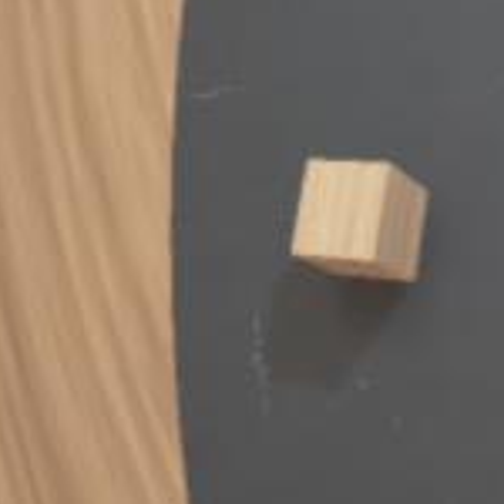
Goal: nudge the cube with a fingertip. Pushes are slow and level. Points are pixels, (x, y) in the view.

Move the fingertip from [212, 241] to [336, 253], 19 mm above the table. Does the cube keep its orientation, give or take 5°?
No
